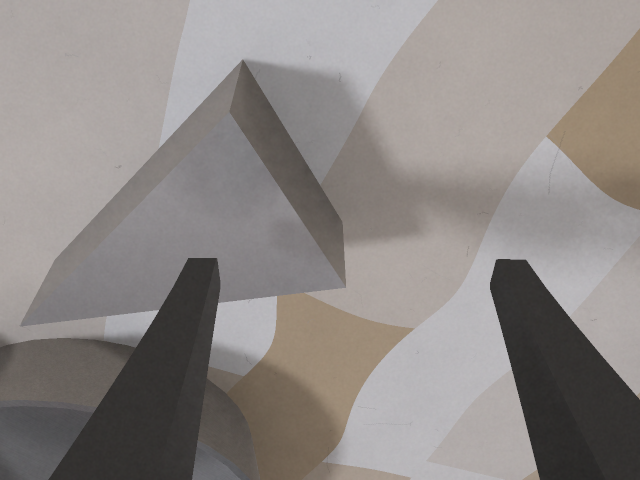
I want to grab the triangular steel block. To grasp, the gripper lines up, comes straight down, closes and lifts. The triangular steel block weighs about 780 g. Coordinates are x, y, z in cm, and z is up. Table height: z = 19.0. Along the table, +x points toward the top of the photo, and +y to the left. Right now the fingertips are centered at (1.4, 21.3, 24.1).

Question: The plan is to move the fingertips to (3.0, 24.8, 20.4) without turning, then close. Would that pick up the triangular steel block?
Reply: No

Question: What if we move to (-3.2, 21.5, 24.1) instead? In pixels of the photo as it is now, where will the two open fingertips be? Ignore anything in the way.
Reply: (229, 388) and (457, 388)
